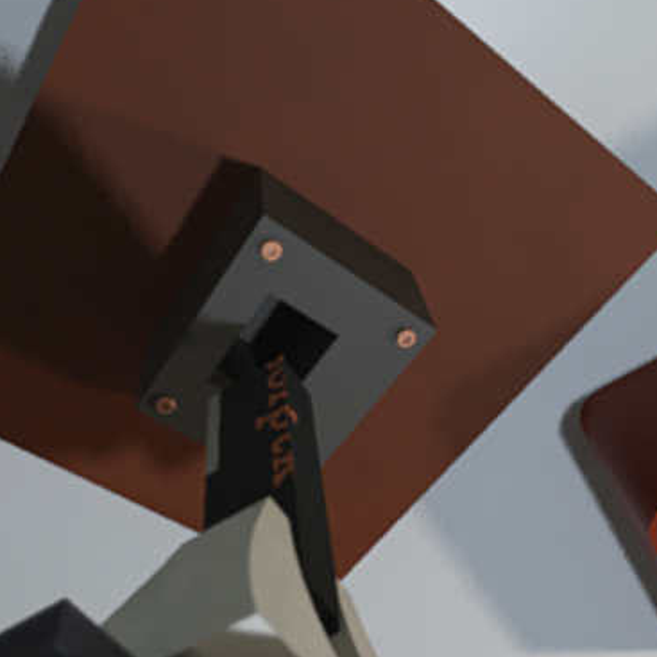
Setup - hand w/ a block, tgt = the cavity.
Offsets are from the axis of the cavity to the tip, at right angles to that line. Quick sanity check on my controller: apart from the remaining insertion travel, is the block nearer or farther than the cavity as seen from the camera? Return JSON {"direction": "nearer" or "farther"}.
{"direction": "farther"}

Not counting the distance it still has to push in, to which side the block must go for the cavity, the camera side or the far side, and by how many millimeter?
To the camera side, 2.0 mm.

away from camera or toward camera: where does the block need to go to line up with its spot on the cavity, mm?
toward camera, 2.0 mm

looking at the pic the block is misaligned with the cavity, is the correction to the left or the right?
to the right

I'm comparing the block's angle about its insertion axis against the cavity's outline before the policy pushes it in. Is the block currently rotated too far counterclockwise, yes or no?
No.
